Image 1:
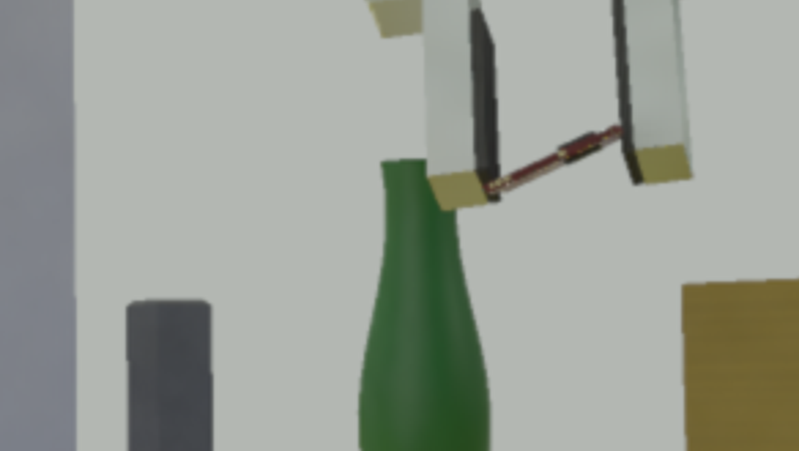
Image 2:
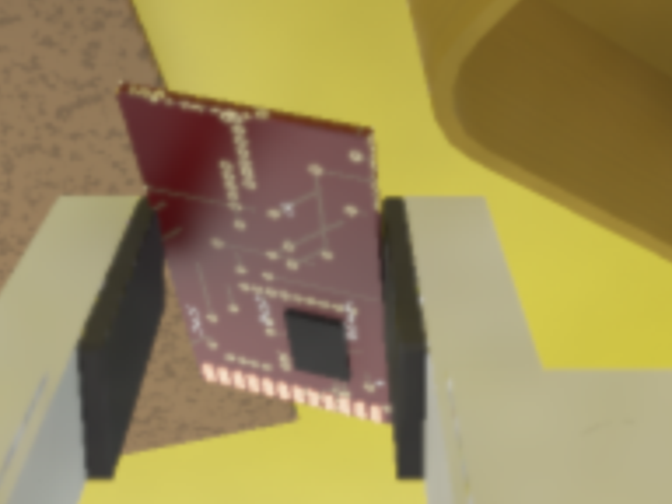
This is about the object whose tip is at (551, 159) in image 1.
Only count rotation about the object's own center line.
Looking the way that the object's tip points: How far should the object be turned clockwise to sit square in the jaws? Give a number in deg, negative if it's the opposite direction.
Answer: -18
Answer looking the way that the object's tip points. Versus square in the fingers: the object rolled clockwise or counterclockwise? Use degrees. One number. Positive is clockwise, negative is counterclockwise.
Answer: 18
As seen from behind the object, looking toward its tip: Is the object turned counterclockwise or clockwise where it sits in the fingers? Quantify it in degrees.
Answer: 18° clockwise
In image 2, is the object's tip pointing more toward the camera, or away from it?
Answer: away
